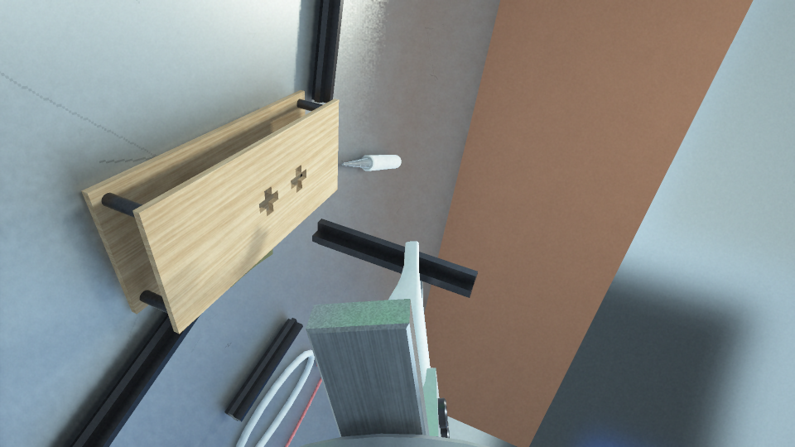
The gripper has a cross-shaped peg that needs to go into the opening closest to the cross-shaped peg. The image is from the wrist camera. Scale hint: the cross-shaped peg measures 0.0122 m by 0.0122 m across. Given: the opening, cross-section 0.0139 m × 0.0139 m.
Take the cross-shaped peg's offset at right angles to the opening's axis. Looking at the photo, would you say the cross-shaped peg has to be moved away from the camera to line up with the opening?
No
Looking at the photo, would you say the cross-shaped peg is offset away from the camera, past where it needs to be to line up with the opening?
Yes
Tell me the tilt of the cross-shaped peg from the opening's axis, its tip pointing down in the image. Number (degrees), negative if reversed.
0
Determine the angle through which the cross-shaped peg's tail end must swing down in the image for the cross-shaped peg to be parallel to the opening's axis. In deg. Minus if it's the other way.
0
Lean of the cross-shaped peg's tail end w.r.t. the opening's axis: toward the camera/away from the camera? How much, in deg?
0°
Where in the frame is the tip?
(319, 231)
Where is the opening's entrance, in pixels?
(269, 201)
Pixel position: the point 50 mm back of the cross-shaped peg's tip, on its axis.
(422, 267)
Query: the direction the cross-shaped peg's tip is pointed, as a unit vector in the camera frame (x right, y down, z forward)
[-0.92, -0.30, 0.25]
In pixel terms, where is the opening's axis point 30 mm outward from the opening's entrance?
(325, 220)
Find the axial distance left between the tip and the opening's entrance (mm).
27 mm
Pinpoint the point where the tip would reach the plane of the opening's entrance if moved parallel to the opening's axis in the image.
(269, 213)
